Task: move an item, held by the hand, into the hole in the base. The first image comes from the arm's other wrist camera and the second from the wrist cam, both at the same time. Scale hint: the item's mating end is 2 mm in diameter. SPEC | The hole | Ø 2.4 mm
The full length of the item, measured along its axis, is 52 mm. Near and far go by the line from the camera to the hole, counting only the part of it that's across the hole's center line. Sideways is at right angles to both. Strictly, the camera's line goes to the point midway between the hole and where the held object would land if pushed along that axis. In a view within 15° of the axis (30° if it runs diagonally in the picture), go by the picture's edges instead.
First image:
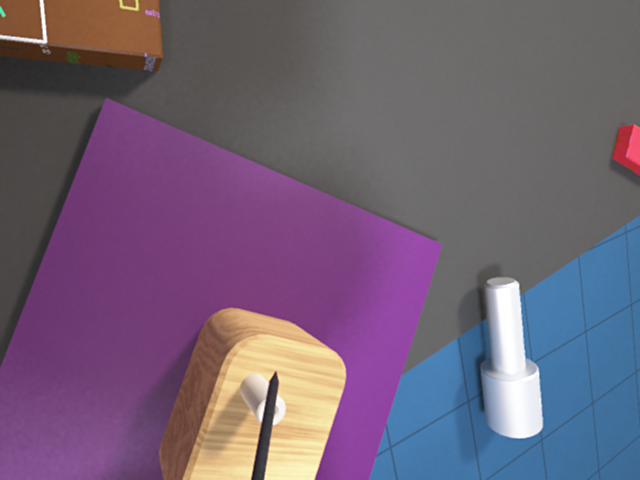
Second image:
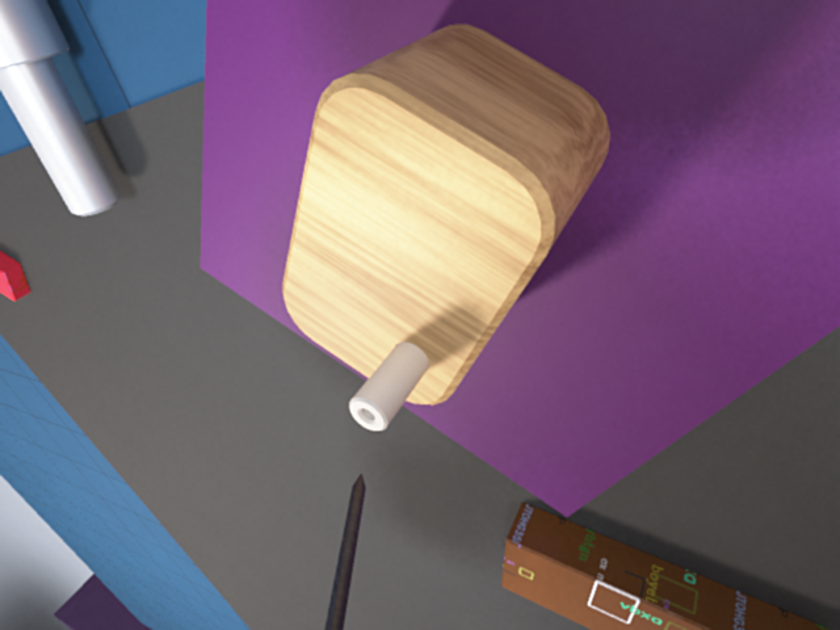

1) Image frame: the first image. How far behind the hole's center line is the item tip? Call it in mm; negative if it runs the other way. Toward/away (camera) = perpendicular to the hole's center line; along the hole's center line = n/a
-8.3

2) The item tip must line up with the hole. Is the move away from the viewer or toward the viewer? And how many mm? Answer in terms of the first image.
Away, 8.3 mm

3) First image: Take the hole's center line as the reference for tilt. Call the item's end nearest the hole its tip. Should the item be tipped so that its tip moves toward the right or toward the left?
Its tip should move toward the left.

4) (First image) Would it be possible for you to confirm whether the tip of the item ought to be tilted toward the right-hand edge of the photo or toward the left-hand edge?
It ought to be tilted toward the left-hand edge.
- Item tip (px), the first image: (275, 371)
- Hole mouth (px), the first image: (271, 412)
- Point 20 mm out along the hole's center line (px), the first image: (311, 466)
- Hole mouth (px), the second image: (366, 416)
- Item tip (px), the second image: (361, 474)
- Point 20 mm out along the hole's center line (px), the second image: (277, 533)
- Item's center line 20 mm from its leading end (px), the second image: (341, 585)
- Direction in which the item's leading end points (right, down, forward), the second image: [0.00, -0.38, 0.93]
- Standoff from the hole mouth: 3.2 mm
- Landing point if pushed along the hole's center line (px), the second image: (372, 458)
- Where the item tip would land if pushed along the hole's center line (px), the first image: (270, 366)
